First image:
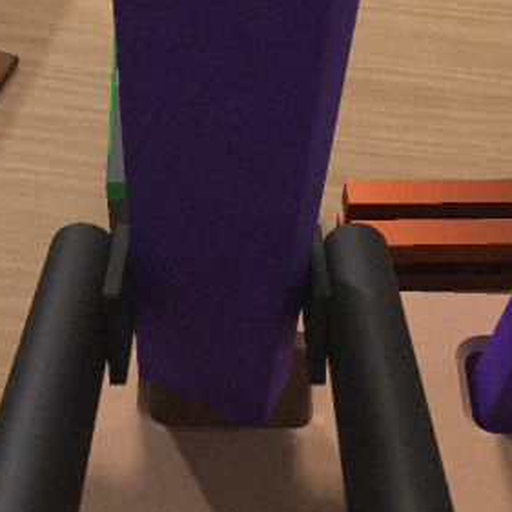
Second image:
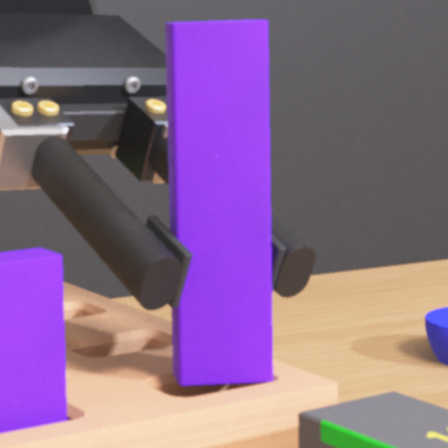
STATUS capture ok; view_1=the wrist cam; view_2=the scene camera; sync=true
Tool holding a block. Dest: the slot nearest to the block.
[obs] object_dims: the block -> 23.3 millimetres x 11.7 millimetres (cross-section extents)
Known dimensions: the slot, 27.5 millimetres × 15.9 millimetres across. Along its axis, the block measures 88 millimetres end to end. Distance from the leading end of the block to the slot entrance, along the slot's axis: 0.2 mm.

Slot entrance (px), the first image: (232, 379)
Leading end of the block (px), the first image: (213, 375)
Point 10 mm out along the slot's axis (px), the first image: (235, 348)
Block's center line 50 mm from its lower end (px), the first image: (224, 182)
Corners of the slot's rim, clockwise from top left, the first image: (152, 336), (311, 340), (315, 423), (147, 419)
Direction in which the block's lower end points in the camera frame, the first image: [-0.05, 0.57, 0.82]
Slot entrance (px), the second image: (210, 379)
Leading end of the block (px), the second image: (222, 377)
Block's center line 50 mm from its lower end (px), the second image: (218, 177)
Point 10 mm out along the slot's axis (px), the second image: (209, 340)
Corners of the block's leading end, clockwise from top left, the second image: (172, 373), (263, 369), (274, 382), (179, 386)
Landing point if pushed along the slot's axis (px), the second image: (222, 378)
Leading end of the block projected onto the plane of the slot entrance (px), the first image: (213, 375)
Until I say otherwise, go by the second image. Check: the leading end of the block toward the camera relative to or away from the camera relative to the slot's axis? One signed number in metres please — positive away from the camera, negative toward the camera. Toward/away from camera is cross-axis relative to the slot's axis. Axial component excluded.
0.0014
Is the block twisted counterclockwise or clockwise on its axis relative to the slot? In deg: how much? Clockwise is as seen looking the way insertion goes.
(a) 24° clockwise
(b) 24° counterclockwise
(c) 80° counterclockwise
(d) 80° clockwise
a
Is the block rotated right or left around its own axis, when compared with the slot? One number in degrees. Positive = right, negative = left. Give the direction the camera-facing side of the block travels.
-24
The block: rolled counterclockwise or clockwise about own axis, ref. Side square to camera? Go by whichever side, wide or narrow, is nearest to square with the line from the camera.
Counterclockwise
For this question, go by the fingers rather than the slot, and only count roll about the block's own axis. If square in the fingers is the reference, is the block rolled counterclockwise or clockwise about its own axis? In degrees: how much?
Clockwise, 24°
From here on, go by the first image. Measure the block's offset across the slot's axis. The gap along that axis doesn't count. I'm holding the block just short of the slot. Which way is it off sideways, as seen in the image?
Left.
